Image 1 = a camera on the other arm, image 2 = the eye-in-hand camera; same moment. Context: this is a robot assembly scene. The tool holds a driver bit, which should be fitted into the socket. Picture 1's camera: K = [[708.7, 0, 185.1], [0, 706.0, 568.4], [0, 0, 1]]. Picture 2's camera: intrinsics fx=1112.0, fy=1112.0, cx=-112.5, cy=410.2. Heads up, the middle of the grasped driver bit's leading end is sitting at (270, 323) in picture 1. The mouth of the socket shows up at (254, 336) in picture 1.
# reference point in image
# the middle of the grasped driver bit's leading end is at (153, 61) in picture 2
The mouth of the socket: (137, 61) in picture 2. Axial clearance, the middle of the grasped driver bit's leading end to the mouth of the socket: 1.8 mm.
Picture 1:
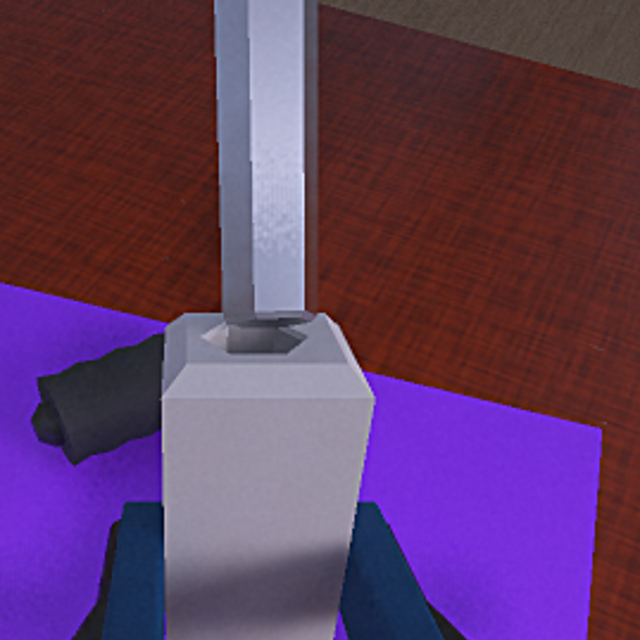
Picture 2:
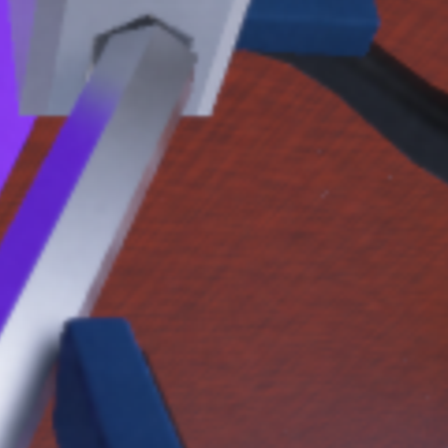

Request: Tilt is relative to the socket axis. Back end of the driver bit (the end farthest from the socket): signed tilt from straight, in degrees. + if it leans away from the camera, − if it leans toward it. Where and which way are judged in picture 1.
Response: 25°
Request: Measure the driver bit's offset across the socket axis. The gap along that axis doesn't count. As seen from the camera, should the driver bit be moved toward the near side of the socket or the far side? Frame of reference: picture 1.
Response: far
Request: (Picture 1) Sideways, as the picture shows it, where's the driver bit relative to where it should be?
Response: Too far right
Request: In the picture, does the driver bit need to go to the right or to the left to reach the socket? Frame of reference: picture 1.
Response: It needs to go to the left.
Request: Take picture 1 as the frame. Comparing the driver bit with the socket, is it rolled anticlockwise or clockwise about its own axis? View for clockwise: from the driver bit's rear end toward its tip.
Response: anticlockwise
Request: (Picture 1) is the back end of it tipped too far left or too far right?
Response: left
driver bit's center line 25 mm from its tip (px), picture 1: (266, 51)
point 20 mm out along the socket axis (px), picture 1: (268, 113)
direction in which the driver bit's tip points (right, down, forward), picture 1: [0.04, 0.98, 0.20]
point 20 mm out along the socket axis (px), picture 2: (164, 213)
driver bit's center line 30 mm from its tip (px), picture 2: (40, 289)
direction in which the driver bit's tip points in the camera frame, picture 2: [0.43, -0.79, 0.44]
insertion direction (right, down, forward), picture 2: [-0.01, -0.85, 0.52]
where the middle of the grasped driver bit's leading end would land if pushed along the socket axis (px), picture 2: (151, 49)
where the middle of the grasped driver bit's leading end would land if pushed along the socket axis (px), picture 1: (269, 340)
